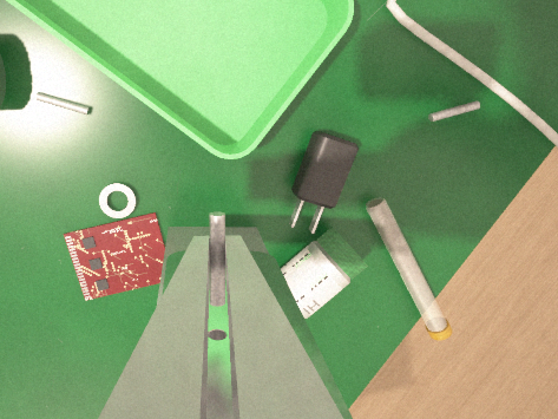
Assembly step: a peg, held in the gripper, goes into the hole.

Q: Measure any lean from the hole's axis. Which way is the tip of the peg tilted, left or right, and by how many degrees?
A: Right, 2 degrees
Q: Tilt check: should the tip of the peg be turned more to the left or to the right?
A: left
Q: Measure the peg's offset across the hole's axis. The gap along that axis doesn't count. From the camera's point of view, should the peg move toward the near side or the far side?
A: Toward the near side.
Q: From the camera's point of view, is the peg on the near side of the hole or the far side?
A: The far side.
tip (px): (217, 302)
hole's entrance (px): (217, 334)
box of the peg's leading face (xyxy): [209, 299, 225, 306]
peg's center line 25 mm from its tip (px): (217, 224)
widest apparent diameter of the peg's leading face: 16 px
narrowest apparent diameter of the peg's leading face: 7 px
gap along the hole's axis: 9.9 mm
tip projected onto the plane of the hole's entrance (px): (216, 331)
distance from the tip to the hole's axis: 1.5 mm
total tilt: 4°
